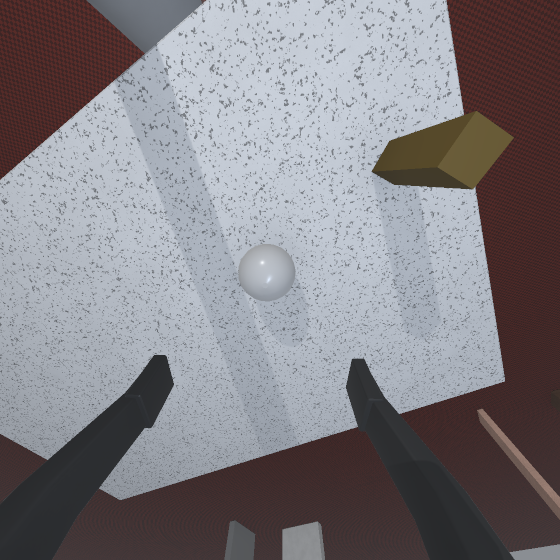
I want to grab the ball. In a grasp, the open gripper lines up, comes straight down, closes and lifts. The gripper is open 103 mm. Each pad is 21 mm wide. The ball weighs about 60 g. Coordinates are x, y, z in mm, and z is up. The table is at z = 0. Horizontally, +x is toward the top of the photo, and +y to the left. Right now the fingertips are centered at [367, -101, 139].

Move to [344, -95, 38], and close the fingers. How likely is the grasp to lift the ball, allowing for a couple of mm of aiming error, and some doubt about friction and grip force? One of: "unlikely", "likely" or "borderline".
unlikely

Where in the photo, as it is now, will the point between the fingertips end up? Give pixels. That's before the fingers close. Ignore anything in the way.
[263, 309]

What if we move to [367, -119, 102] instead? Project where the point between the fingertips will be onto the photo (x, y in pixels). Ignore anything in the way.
[289, 331]

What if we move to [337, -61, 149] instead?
[193, 422]

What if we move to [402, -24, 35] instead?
[186, 255]

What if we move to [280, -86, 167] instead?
[237, 505]
